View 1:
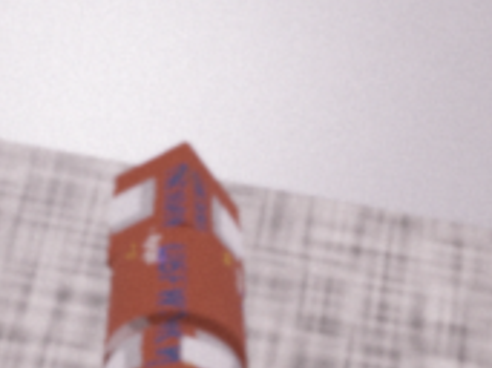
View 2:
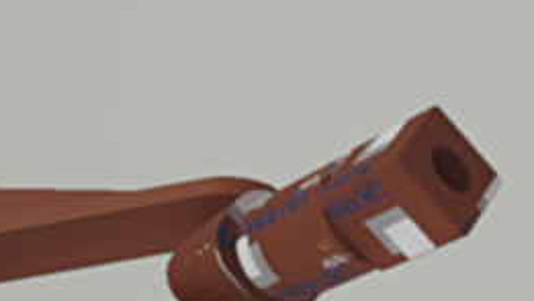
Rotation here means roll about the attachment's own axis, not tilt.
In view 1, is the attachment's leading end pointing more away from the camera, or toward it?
away
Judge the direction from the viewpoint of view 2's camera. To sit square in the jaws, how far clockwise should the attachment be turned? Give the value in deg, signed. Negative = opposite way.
-30.1
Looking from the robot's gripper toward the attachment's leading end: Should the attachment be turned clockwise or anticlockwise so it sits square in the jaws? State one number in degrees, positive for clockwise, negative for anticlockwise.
30.1
